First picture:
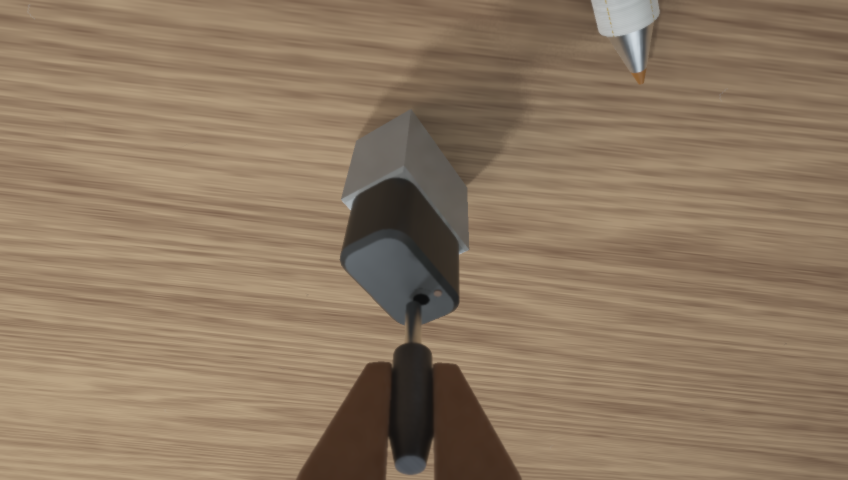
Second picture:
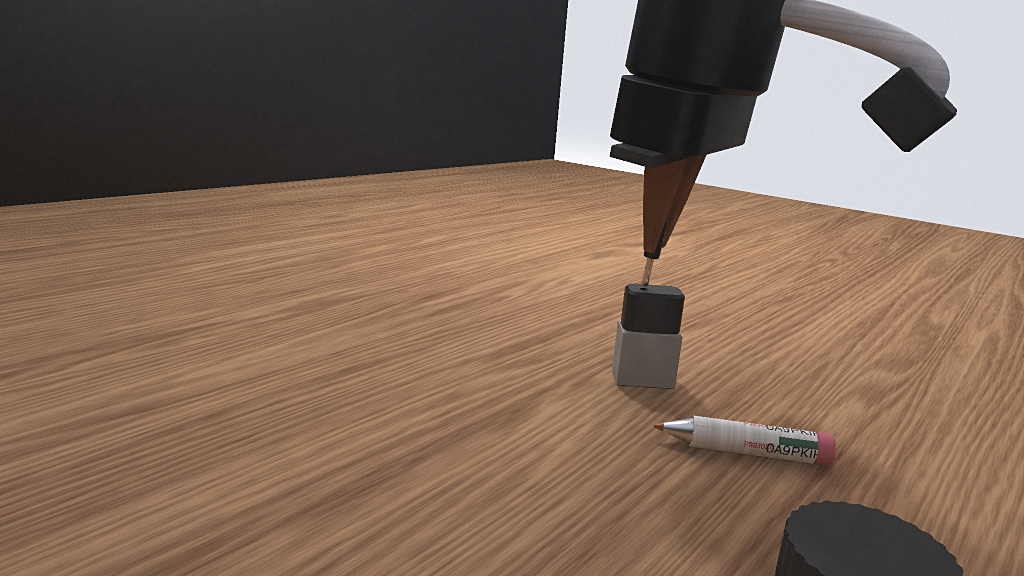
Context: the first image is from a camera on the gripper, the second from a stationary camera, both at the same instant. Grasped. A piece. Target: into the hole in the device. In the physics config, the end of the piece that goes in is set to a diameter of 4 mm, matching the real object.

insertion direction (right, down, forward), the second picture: [-0.07, 0.95, 0.29]
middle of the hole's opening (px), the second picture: [643, 289]
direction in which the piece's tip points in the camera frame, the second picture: [-0.15, 0.91, 0.38]
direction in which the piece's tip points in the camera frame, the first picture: [0.00, -0.55, 0.83]
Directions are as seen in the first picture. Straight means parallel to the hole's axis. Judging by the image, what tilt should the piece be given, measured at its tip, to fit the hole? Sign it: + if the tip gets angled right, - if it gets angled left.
2°
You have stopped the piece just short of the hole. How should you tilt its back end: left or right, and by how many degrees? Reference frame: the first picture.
Left, 2°
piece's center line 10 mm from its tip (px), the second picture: [648, 269]
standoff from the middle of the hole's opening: 1.7 mm
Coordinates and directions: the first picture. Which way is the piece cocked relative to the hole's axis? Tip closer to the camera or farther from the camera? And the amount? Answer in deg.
7° farther
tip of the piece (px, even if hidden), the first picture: [413, 305]
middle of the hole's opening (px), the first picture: [421, 299]
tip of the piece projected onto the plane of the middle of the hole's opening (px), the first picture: [414, 300]
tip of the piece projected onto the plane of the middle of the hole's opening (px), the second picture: [644, 288]
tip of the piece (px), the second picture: [644, 285]
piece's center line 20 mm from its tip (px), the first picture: [412, 363]
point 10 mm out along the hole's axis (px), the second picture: [645, 272]
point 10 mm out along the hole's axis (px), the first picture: [419, 329]
